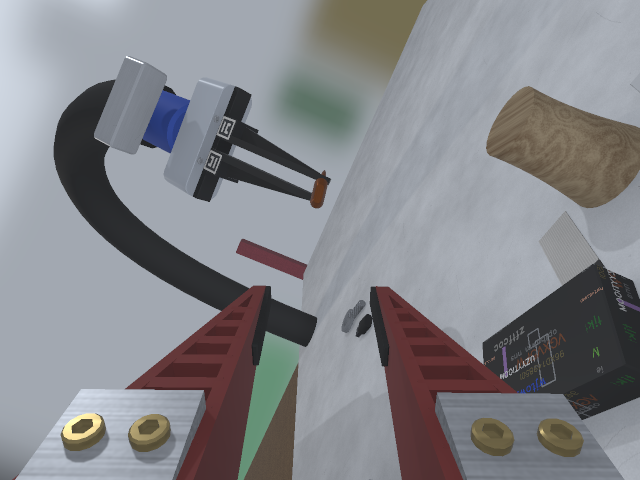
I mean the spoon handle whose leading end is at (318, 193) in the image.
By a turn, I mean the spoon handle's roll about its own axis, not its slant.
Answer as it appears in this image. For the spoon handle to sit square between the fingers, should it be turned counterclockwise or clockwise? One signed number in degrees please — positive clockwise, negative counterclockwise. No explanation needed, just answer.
10
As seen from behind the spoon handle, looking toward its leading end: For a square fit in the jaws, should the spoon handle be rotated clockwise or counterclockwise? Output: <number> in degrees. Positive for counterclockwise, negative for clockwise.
10
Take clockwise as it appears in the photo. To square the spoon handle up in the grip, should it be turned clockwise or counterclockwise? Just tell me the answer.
clockwise
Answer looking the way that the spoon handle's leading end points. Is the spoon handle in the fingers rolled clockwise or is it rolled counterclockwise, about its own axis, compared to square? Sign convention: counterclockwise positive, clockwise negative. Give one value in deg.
-10
